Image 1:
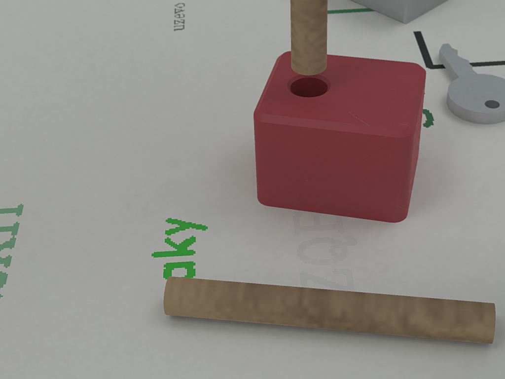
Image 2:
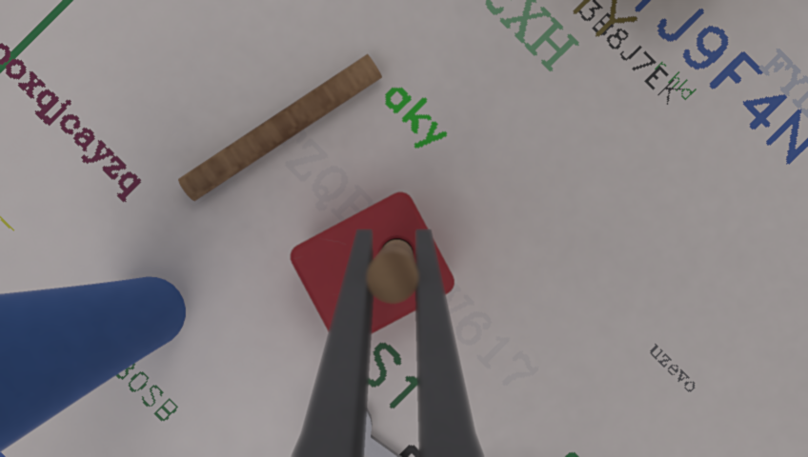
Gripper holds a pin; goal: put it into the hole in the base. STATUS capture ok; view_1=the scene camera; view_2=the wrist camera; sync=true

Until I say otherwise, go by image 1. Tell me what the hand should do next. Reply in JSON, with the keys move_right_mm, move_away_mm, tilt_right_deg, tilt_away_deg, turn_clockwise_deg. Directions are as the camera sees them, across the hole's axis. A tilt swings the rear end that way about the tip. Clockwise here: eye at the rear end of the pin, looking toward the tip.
{"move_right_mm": 0.0, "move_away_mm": 0.0, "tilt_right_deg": 0, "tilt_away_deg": 0, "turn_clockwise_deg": 0}
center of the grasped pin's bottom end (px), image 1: (308, 65)
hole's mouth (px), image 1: (308, 85)
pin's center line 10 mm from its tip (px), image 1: (308, 27)
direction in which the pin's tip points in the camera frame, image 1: [0.04, 0.77, 0.64]
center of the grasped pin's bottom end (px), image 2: (396, 255)
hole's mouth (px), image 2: (397, 254)
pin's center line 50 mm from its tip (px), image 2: (394, 269)
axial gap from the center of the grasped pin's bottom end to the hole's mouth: 5.3 mm
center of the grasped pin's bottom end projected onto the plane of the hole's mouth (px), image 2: (397, 254)
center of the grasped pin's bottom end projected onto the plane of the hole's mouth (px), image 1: (308, 85)
